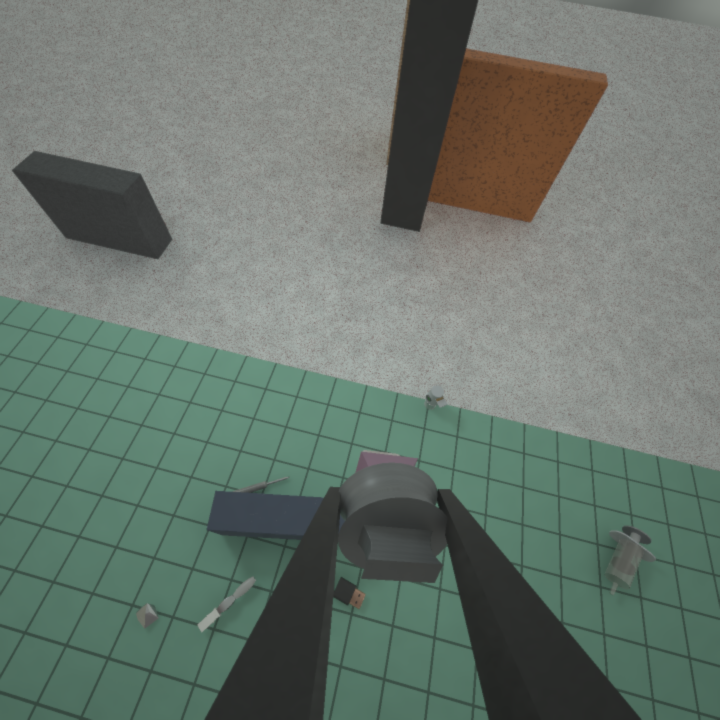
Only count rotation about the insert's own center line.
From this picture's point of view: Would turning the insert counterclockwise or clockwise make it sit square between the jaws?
Counterclockwise
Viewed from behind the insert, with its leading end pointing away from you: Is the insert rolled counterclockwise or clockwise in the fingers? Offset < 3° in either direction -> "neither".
Clockwise
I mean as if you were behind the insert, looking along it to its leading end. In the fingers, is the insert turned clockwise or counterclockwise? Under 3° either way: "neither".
Clockwise
